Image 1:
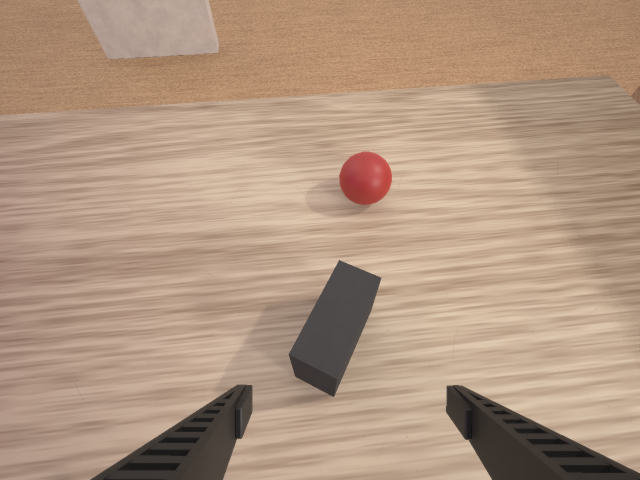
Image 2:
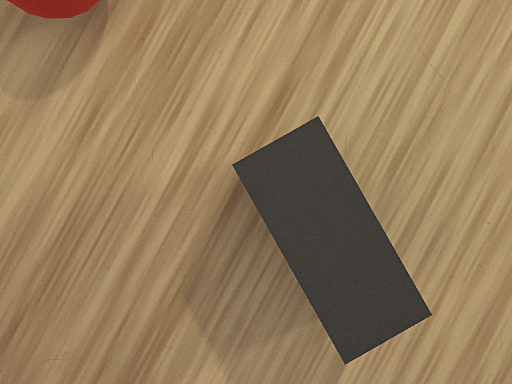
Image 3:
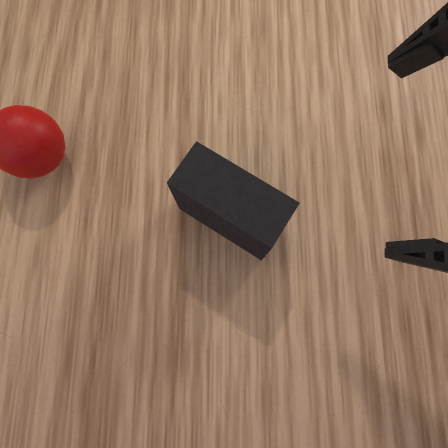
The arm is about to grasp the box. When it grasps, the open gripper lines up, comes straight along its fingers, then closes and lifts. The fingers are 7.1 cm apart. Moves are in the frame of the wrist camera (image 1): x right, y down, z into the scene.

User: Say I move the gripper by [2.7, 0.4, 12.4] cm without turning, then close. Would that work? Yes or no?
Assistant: No

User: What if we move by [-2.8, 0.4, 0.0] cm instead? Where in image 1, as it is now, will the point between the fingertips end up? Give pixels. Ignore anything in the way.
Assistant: [273, 409]

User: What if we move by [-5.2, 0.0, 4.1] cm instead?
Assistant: [236, 358]
